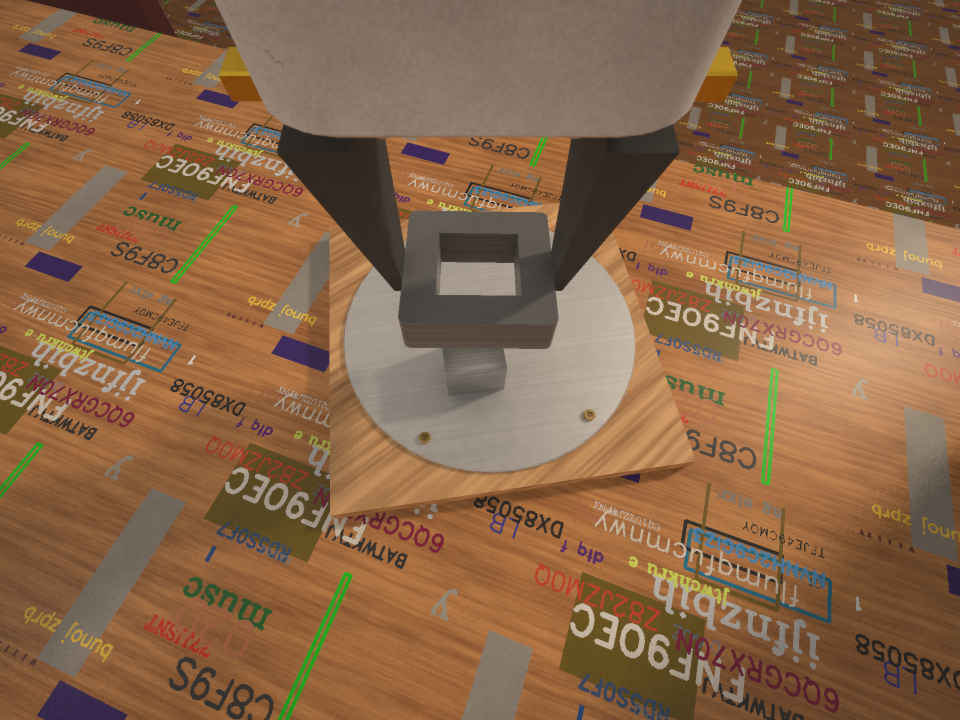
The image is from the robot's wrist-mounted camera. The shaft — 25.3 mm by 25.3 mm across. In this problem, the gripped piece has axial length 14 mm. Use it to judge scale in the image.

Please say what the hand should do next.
Swing the gripped piece's tail end 4 degrees to the near side, pivoting on its bottom. Turn it 8 degrees counterclockwise, as seen from its tail end. Shift the gripped piece 2.0 mm left and 4.2 mm to the near side. Then push it straight on.
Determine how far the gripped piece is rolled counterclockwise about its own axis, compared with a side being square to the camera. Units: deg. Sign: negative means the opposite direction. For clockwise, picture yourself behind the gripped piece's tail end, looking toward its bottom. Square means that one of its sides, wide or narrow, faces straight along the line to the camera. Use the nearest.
1
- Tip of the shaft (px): (472, 345)
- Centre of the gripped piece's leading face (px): (477, 290)
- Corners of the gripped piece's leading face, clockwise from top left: (413, 240), (541, 241), (551, 349), (403, 348)
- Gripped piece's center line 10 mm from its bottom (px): (478, 271)
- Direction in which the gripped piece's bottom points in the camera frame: [-0.02, 0.49, 0.87]
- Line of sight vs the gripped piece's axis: 40 degrees
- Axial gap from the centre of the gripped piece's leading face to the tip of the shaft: 32.3 mm
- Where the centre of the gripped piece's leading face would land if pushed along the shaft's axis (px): (477, 336)
